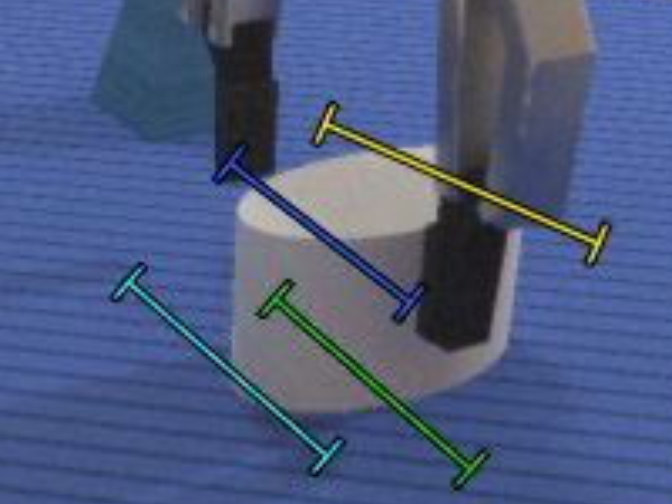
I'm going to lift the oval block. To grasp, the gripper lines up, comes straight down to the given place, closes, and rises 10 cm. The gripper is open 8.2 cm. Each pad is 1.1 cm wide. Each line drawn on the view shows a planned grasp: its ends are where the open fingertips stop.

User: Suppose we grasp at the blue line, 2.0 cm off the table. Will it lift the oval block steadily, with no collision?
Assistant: No
